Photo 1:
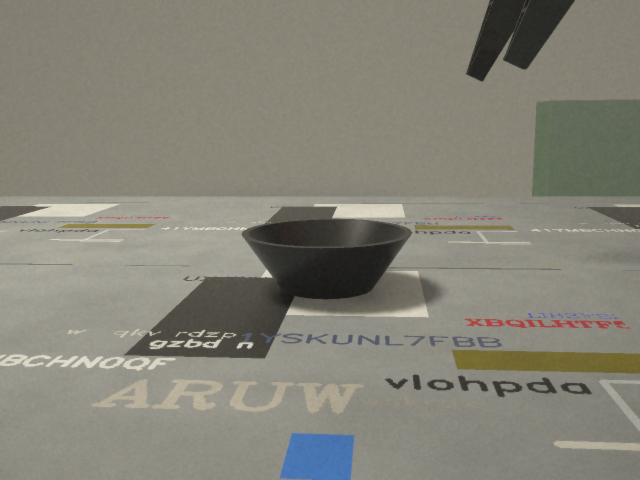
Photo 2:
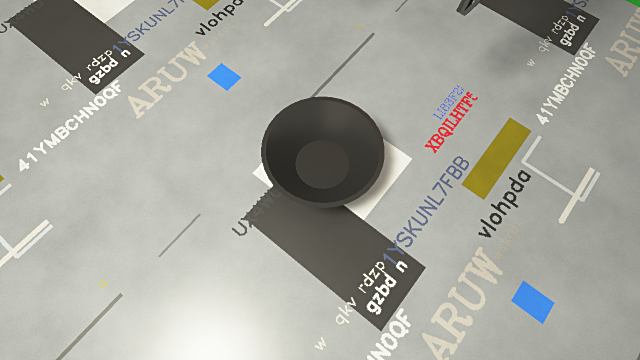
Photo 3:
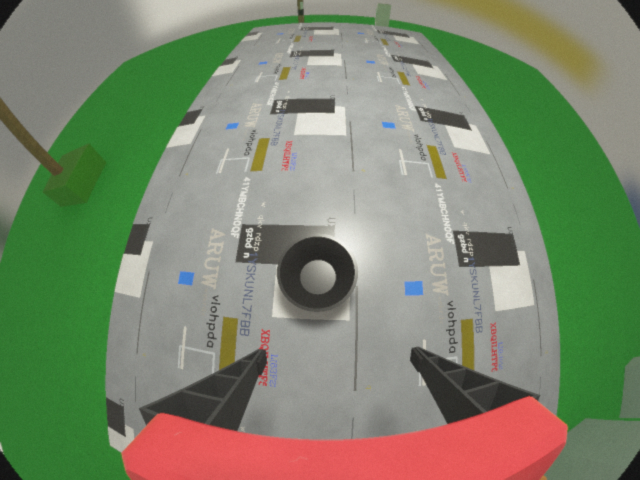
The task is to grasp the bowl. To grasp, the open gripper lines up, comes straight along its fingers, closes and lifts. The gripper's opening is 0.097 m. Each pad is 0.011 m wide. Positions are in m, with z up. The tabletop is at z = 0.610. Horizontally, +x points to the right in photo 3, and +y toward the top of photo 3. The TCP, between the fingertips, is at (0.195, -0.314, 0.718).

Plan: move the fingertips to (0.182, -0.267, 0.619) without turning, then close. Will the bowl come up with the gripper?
No.

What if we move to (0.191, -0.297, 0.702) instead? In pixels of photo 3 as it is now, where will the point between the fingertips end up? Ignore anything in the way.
(332, 334)

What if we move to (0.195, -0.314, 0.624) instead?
(334, 351)

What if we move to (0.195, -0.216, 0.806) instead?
(344, 137)

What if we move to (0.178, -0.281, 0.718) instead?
(313, 311)
